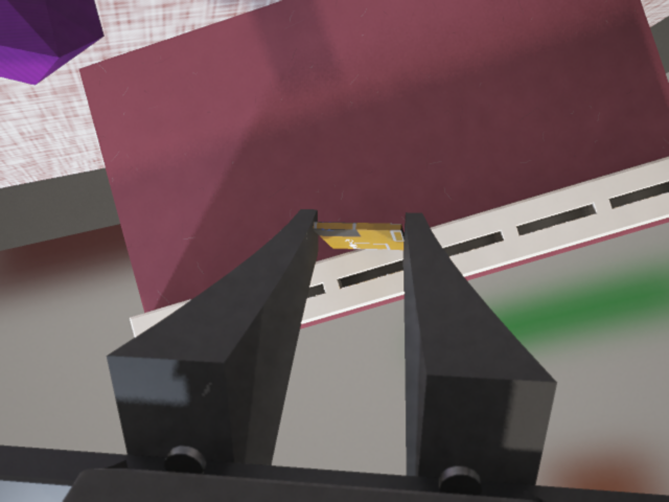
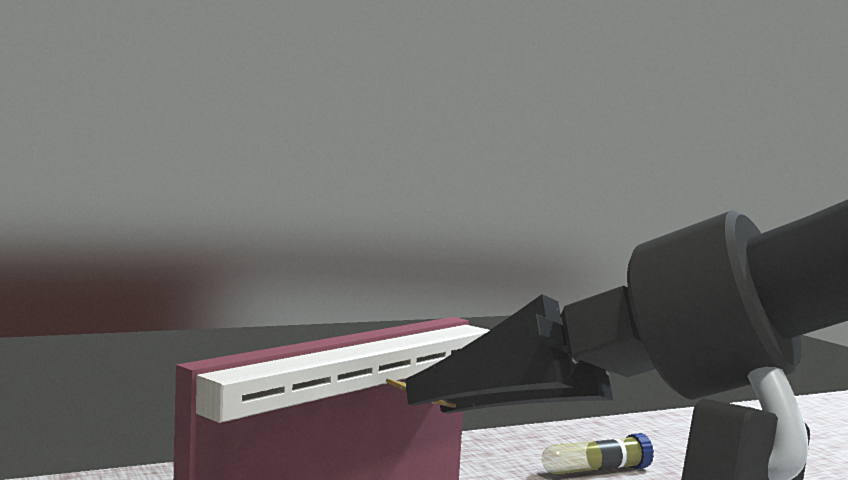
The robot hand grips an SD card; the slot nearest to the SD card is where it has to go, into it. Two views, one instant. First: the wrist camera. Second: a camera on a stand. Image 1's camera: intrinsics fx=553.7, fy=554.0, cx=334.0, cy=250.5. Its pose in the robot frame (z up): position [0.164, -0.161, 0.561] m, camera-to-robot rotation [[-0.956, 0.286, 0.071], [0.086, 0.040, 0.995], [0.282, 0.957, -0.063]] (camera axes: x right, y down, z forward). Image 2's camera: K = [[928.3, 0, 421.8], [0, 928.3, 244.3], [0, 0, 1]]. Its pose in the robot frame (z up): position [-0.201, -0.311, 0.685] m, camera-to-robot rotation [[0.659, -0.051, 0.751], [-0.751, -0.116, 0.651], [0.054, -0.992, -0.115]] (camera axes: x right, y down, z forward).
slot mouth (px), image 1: (375, 273)
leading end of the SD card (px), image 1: (369, 246)
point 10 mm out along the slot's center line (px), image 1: (374, 273)
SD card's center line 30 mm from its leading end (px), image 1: (357, 227)
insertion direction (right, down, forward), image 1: [0.09, 0.04, 1.00]
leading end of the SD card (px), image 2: (398, 383)
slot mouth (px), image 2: (395, 365)
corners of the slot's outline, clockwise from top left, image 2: (379, 366), (410, 359), (410, 365), (378, 372)
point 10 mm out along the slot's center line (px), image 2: (408, 369)
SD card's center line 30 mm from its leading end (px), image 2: (441, 402)
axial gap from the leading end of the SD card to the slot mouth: 3.5 mm
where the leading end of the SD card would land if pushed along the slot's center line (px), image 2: (393, 381)
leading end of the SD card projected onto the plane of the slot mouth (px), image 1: (369, 246)

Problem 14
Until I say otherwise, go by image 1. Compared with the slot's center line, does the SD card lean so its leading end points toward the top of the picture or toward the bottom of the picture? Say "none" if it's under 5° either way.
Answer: down

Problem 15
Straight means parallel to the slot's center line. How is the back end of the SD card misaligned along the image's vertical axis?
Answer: Tilted up

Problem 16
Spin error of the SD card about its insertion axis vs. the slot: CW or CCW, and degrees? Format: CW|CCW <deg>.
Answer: CW 18.9

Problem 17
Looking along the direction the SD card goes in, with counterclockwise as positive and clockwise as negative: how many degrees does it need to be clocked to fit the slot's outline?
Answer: 18.9°

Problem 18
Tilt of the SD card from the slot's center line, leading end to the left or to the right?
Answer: right

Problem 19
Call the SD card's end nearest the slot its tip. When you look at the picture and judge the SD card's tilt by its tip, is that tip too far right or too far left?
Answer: The tip is too far right.

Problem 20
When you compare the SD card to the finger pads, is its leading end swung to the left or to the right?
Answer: right

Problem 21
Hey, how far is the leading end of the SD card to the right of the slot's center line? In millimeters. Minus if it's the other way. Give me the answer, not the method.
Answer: -1.8

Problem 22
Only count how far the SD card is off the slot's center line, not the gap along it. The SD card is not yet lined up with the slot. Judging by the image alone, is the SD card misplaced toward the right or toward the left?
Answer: Toward the left

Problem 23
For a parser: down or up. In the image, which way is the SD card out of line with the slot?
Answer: up

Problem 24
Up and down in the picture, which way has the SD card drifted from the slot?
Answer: Up

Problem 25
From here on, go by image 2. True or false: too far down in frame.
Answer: True

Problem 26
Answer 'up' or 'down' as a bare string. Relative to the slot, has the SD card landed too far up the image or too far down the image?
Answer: down

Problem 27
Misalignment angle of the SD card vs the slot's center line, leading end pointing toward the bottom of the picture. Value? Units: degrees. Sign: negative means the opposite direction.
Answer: -6.5
